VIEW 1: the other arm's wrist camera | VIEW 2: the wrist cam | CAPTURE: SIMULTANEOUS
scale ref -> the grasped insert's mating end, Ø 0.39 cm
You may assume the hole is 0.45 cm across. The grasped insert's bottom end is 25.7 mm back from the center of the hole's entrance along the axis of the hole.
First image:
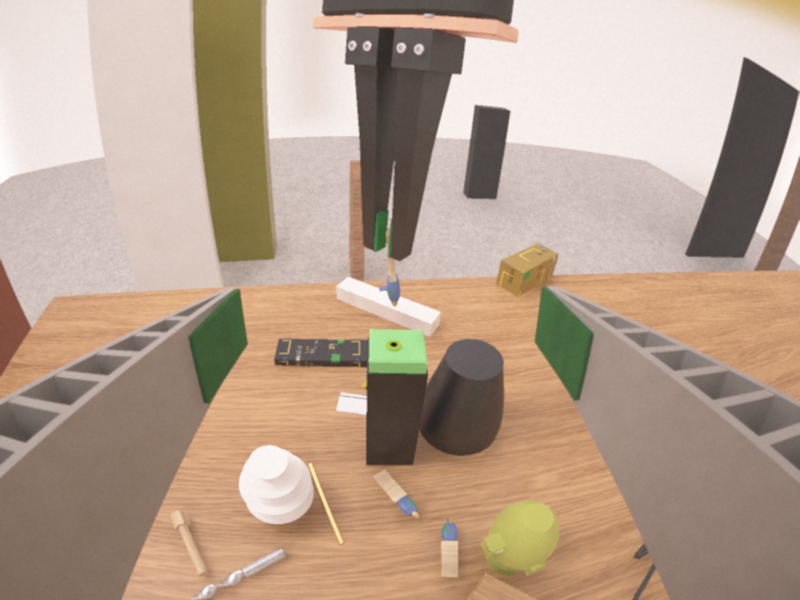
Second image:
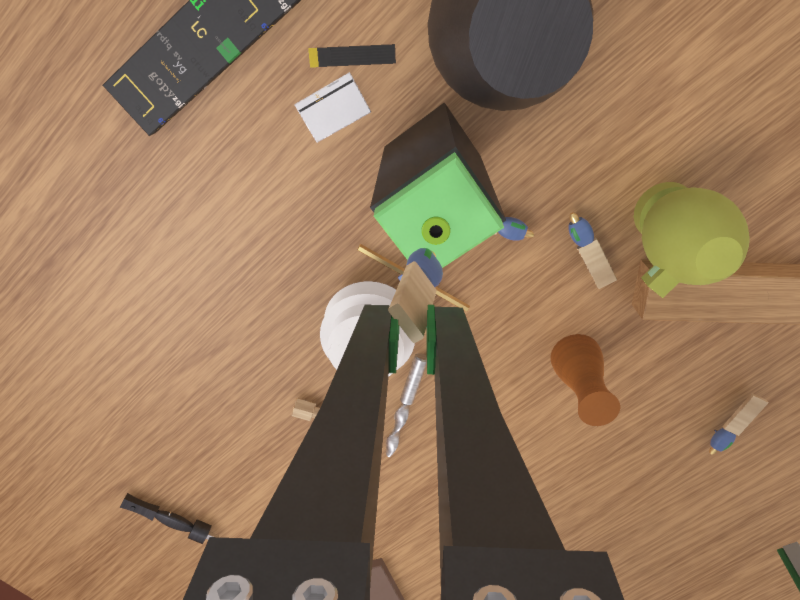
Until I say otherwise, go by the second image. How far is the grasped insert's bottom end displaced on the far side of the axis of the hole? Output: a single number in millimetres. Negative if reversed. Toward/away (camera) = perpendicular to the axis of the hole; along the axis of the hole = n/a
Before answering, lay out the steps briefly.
The second image: leading end at (429, 254), hole at (436, 231)
The first image: leading end at (394, 305), hole at (393, 344)
Let g be the gap along the axis, d the offset away from the second image's camera, and s the offset to the right in the second image
s ≈ -2.3 mm
In the second image it looks 6.4 mm out along the axis: 0.33 g + 0.94 d + 0.02 s = 6.4
In the first image it looks 21.0 mm out along the axis: 0.74 g - 0.6 d - 0.31 s = 21.0
Solving: g = 25.7 mm, d = -2.2 mm
Final answer: -2.2

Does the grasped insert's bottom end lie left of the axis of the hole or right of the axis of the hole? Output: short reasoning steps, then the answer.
Leading end at (429, 254), hole at (436, 231)
Gap along the axis ≈ 25.7 mm
Pushed straight in, it lands at (428, 225)
Its miss has a component of 6.9 px left
Scale that way ≈ 3.05 px/mm
Offset = 6.9 / 3.05 = 2.3 mm
Final answer: Left

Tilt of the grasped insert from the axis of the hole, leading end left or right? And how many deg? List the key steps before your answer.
Leading end at (429, 254)
30 mm back along its center line: (414, 298)
If it were straight, that would be at (431, 298)
The difference has a component of 17.1 px left
At about 4.04 px/mm, that's 17.1 / 4.04 = 4.2 mm
Its tail end leans asin(4.2 / 30) = 8° that way, so its leading end points right
Final answer: Right, 8°
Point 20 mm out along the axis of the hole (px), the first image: (395, 317)
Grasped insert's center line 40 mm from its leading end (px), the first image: (389, 238)
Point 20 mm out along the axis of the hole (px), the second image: (437, 253)
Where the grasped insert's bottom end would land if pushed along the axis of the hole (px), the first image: (392, 341)
